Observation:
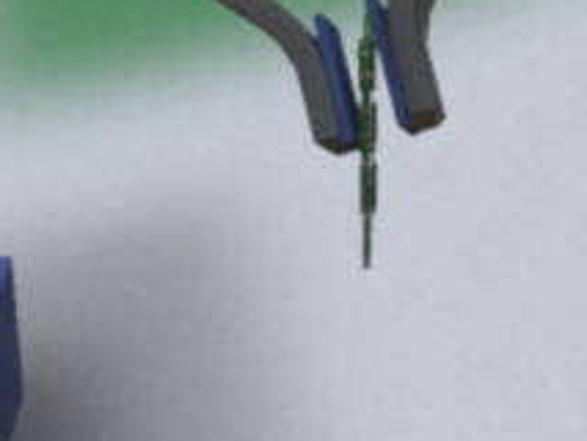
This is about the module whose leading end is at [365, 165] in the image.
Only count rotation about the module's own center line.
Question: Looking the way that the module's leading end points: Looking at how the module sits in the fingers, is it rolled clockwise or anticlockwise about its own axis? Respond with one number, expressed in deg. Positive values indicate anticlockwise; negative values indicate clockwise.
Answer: 18
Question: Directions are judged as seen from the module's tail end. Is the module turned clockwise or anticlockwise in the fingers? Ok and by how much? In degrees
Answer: 18 degrees anticlockwise
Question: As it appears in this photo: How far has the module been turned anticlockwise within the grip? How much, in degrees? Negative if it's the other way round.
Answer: -18
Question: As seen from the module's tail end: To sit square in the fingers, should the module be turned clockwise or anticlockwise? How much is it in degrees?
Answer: 18 degrees clockwise
